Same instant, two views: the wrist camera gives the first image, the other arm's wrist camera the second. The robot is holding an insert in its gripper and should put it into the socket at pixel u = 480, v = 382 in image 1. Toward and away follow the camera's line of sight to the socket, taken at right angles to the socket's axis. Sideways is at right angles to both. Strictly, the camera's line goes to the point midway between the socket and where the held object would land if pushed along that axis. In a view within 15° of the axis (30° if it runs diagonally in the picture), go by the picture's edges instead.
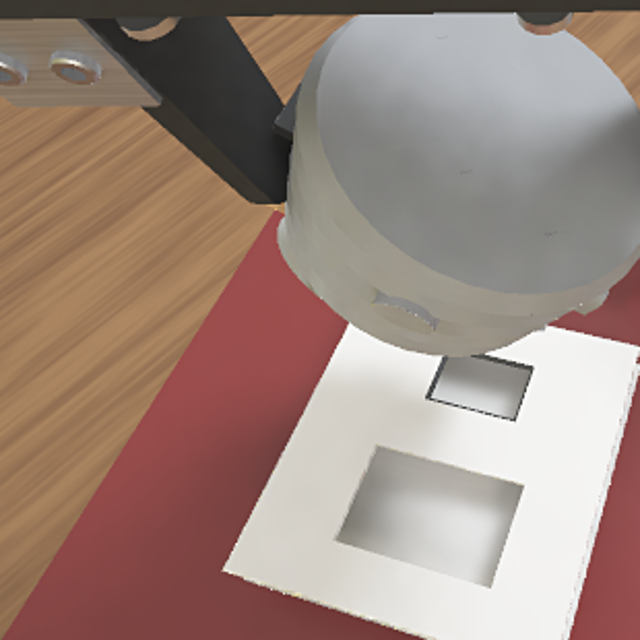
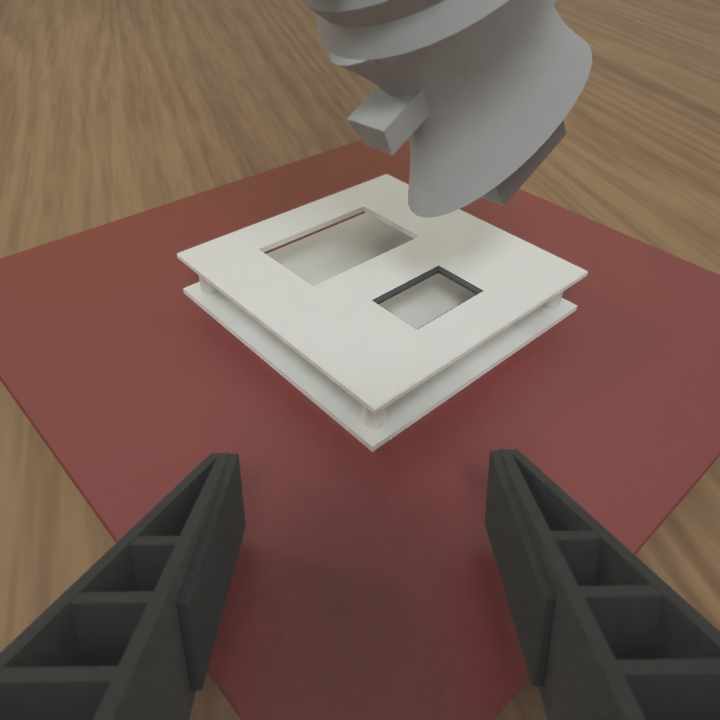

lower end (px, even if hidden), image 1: x=391, y=289
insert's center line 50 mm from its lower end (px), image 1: x=437, y=225
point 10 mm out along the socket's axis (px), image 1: x=473, y=366
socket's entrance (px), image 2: x=428, y=295
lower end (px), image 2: x=512, y=163
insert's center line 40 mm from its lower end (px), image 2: x=461, y=8
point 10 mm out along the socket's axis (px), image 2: x=432, y=262
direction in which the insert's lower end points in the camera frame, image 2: [0.42, 0.50, 0.76]
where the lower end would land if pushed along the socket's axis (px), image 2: x=489, y=278
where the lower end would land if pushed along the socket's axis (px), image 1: x=424, y=349

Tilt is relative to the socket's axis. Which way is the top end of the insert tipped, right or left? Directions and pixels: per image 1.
It's tipped right.

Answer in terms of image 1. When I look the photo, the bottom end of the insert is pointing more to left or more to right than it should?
left

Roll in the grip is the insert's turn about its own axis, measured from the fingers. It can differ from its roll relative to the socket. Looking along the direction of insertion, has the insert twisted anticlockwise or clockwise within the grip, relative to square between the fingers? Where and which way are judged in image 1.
clockwise

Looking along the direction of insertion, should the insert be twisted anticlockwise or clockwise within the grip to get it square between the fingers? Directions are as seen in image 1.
anticlockwise

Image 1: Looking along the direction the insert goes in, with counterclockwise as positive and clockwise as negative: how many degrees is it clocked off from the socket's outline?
-2°

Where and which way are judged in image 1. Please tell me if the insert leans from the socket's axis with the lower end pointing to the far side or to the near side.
far side

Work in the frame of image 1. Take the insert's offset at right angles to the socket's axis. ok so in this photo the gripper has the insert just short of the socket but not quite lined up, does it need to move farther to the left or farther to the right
farther to the right

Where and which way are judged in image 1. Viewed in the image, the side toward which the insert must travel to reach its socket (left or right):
Right

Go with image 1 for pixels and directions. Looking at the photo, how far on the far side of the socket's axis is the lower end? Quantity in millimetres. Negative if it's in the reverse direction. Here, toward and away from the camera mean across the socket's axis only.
17

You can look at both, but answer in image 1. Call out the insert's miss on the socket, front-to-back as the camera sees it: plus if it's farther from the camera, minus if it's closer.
+17 mm
